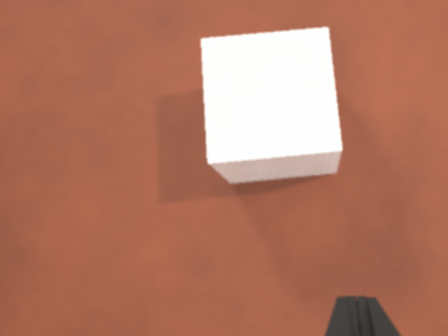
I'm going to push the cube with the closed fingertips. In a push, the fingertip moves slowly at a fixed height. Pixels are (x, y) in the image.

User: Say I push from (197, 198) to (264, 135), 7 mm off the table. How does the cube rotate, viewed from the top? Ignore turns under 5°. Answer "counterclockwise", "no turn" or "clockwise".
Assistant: counterclockwise
